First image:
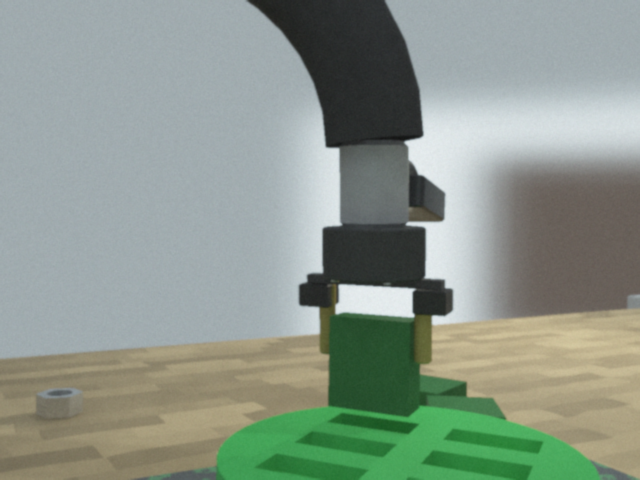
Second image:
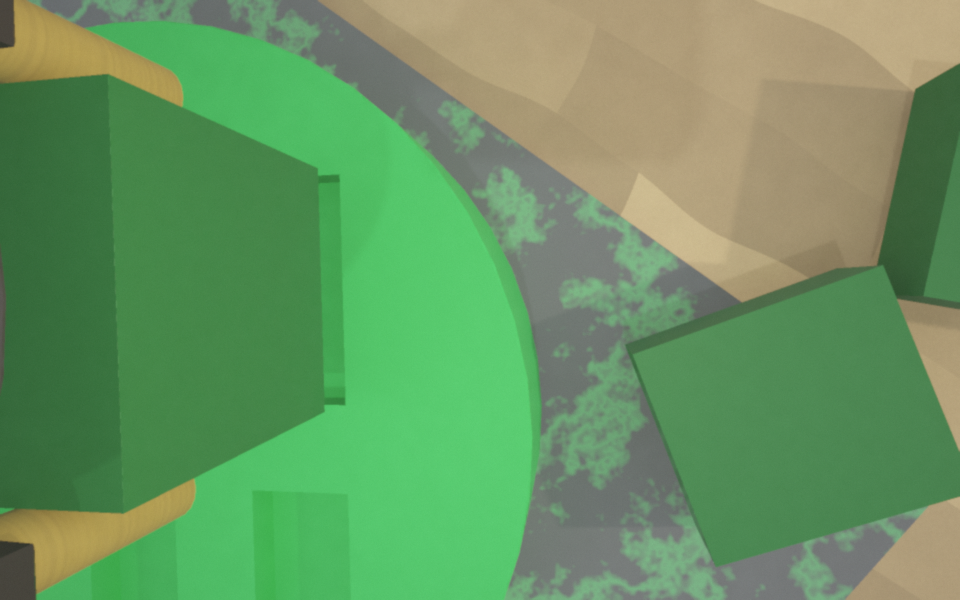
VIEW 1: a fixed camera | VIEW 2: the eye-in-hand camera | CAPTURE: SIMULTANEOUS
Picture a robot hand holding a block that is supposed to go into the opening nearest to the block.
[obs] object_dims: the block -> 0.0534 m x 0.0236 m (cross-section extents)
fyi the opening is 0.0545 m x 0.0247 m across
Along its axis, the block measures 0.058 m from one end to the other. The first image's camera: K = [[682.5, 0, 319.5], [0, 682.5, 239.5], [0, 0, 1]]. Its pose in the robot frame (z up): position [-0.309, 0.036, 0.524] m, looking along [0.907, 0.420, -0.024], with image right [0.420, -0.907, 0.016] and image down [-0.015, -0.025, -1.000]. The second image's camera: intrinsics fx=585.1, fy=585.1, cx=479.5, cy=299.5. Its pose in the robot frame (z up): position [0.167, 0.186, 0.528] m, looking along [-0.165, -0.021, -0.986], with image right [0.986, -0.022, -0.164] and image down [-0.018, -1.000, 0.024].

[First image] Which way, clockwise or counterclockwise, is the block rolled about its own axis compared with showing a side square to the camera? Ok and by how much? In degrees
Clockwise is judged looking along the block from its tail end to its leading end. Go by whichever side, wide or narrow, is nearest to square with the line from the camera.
Clockwise, 20°
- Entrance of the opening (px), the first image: (373, 422)
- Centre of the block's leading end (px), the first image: (373, 407)
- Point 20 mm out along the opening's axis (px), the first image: (373, 391)
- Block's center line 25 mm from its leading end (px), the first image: (374, 368)
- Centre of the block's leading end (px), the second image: (271, 291)
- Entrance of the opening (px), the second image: (293, 291)
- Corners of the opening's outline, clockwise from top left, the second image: (242, 179), (339, 174), (345, 405), (249, 404)
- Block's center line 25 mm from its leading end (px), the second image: (199, 293)
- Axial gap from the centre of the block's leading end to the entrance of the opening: 10.2 mm
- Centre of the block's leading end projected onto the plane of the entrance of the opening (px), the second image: (293, 291)
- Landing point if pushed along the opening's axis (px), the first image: (373, 423)
